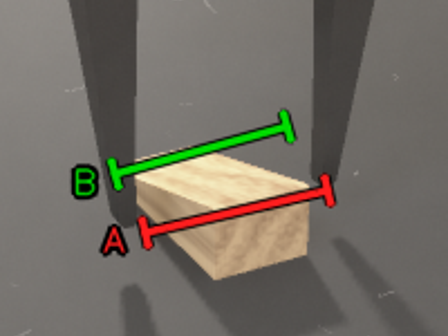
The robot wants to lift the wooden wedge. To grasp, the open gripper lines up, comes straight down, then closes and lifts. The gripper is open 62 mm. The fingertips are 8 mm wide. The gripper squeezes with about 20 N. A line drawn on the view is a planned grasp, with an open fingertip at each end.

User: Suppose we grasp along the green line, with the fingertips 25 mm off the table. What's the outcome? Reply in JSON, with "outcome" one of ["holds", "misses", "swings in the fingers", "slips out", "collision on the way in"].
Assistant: {"outcome": "misses"}
